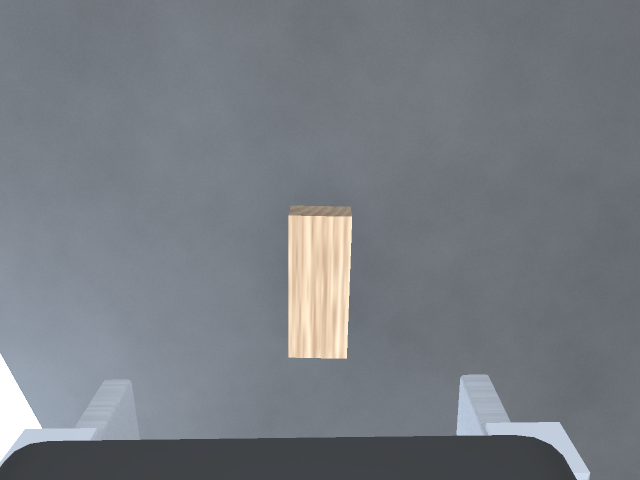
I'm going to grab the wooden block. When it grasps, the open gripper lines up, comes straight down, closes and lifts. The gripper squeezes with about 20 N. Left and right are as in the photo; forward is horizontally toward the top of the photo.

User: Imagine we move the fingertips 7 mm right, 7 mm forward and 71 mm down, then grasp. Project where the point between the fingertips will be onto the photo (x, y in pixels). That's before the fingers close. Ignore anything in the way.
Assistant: [321, 290]

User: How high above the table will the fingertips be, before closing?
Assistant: 20 mm

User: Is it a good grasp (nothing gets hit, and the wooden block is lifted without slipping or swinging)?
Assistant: No

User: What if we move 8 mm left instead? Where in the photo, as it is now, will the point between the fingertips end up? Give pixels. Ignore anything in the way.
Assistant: [271, 405]

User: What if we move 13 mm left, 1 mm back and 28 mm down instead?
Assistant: [264, 360]
